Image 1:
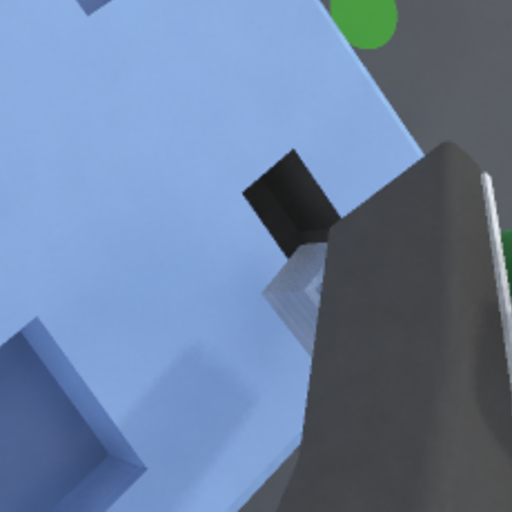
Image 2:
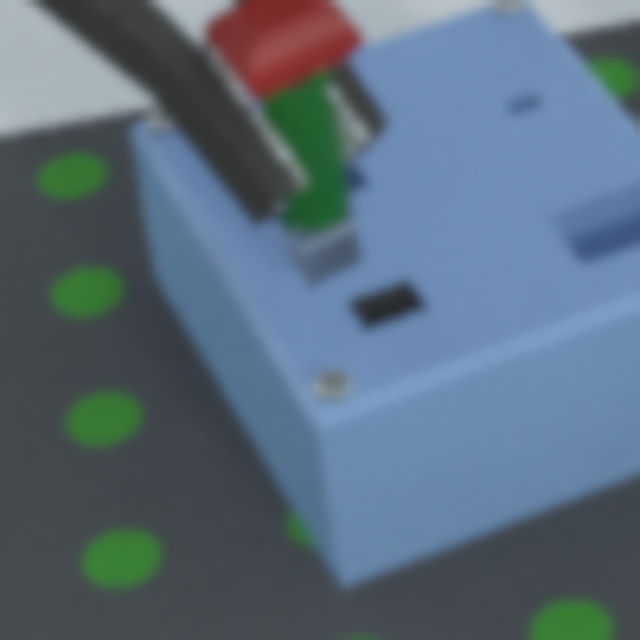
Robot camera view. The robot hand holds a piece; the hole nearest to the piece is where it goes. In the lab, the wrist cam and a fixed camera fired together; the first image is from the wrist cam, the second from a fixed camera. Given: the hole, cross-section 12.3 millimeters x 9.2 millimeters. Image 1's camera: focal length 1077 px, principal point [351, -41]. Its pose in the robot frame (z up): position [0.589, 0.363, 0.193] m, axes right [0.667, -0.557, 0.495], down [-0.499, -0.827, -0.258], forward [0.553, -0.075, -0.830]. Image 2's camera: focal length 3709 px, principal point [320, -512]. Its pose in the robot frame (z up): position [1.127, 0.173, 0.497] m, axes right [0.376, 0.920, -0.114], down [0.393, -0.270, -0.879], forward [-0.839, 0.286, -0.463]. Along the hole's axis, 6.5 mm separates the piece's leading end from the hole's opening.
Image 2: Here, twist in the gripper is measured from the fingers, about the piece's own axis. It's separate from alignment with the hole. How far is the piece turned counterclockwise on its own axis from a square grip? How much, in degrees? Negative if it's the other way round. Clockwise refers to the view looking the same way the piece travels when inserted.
-12.0
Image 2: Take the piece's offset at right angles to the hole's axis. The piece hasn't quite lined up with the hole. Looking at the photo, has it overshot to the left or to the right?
It has overshot to the left.
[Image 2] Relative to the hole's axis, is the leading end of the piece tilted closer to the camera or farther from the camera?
farther
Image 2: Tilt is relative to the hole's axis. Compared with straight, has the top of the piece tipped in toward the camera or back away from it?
It has tipped 8.0 degrees in toward the camera.
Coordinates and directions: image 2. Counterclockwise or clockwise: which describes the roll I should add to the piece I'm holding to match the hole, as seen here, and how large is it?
Clockwise, 4.8°.
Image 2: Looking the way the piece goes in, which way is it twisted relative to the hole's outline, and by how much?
Counterclockwise, 4.8°
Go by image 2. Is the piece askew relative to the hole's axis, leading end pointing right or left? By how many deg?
right, 1.7°
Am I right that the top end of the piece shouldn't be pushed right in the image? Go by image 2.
No
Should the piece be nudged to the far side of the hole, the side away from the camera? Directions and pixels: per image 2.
No
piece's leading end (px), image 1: [305, 303]
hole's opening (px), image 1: [295, 210]
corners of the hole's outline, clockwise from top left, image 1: [241, 192], [293, 148], [347, 226], [297, 274]
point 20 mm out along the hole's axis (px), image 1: [378, 198]
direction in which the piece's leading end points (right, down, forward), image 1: [-0.61, 0.26, 0.75]
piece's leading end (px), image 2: [326, 262]
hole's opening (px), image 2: [386, 304]
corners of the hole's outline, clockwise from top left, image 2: [344, 301], [408, 278], [429, 308], [364, 331]
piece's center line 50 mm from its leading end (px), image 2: [287, 59]
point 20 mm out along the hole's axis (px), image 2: [374, 214]
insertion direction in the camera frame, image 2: [0.11, 0.88, 0.46]
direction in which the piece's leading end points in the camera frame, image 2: [0.13, 0.80, 0.58]
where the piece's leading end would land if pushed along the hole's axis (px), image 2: [330, 290]
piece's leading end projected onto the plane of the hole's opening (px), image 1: [280, 303]
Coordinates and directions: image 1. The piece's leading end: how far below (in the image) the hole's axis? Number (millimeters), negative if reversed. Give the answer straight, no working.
11
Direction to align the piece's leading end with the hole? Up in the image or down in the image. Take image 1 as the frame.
up
